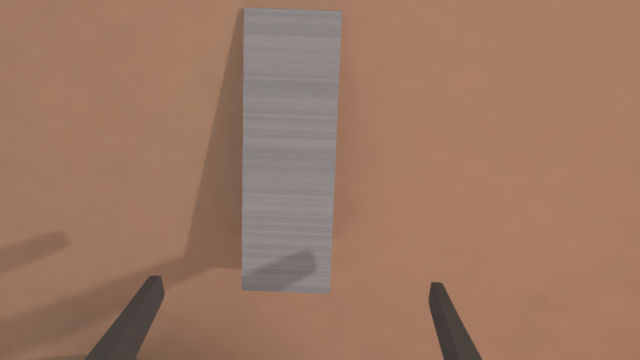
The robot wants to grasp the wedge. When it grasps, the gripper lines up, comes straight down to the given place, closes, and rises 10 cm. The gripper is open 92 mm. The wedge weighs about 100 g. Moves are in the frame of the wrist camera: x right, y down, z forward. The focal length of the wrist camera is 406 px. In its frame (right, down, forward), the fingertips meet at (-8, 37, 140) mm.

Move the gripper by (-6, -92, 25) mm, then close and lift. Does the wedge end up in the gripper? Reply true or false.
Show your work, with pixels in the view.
Open fingertips: (172, 43) and (399, 46)
Their height above the table: 15 mm
Way in: clear.
Between the pads: nothing. They close 7 mm short of it.
Answer: false

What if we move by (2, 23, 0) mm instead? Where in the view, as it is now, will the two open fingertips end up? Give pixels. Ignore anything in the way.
(167, 349) and (434, 356)

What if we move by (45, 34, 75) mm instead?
(303, 312) and (477, 317)

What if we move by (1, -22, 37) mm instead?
(198, 213) and (409, 217)

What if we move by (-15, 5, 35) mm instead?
(159, 275) and (372, 280)

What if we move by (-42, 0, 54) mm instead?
(118, 255) and (309, 259)

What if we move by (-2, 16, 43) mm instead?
(196, 296) and (400, 301)

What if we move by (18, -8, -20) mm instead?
(196, 275) and (509, 283)
